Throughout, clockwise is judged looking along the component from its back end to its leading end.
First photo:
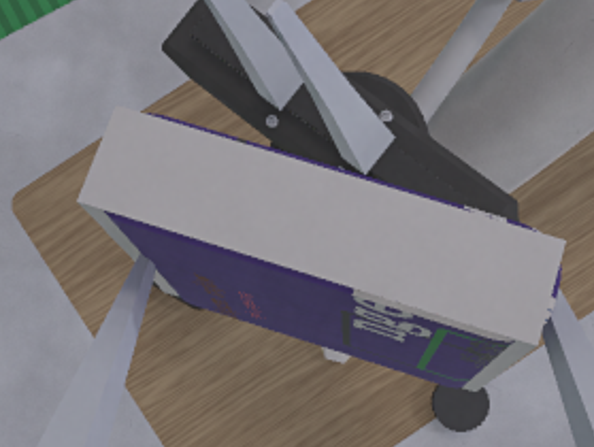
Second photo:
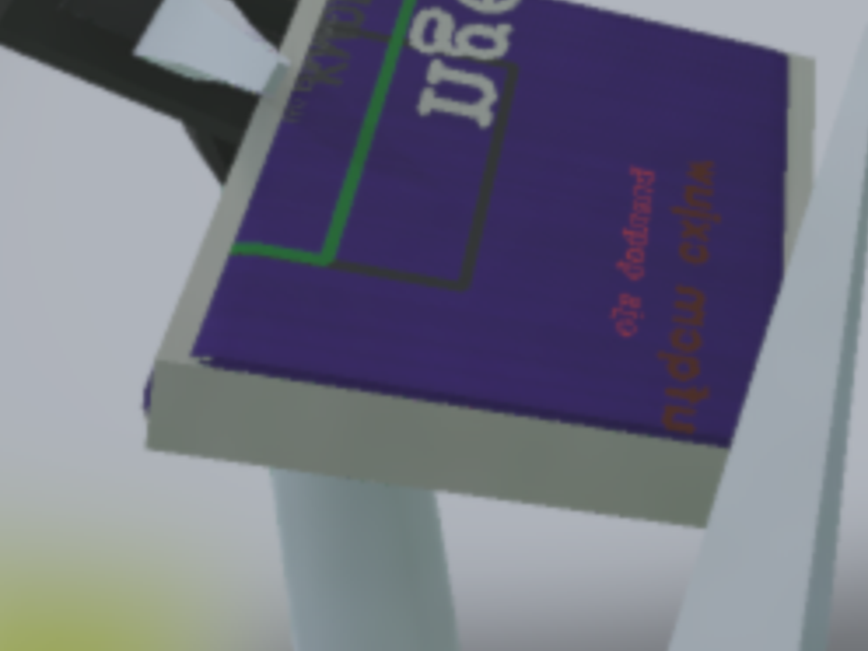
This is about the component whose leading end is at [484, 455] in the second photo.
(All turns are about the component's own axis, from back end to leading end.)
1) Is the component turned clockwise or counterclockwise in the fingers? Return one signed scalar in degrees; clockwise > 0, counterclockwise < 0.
19
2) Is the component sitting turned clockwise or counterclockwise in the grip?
Clockwise
